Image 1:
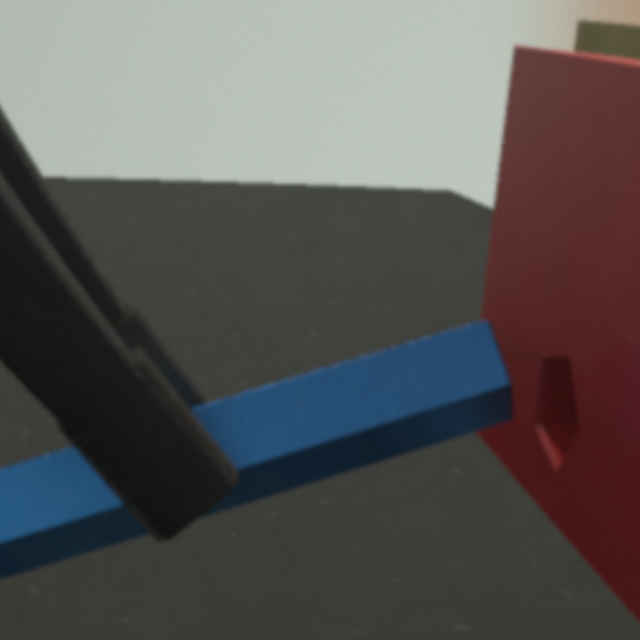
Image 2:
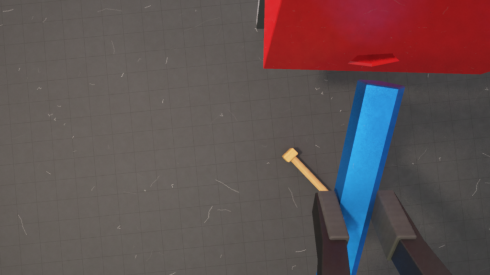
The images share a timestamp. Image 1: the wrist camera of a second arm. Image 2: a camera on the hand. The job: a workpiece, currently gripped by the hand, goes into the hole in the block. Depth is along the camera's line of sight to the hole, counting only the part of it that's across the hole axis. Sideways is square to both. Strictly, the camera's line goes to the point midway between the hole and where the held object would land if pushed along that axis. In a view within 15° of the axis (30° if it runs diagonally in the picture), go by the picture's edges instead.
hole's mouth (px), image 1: (555, 408)
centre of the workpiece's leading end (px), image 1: (498, 364)
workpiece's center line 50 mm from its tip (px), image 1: (200, 456)
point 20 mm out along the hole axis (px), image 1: (440, 408)
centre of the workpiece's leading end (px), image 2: (381, 83)
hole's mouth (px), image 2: (373, 60)
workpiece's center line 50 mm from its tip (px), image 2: (354, 198)
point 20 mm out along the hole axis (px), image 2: (372, 109)
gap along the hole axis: 11 mm
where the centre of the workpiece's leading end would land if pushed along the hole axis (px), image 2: (381, 54)
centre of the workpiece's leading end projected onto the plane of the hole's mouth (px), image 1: (561, 365)

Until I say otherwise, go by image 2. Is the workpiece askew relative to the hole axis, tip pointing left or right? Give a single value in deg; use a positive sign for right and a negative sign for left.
11.7

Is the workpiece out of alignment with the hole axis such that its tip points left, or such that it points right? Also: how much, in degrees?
right, 11.7 degrees

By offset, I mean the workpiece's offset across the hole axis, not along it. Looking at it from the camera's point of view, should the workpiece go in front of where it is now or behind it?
behind

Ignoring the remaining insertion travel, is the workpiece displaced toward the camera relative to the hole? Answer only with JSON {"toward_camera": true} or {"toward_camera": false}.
{"toward_camera": true}

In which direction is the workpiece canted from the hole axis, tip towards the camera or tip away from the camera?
towards

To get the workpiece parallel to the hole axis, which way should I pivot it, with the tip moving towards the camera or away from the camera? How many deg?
away, 17.0 degrees
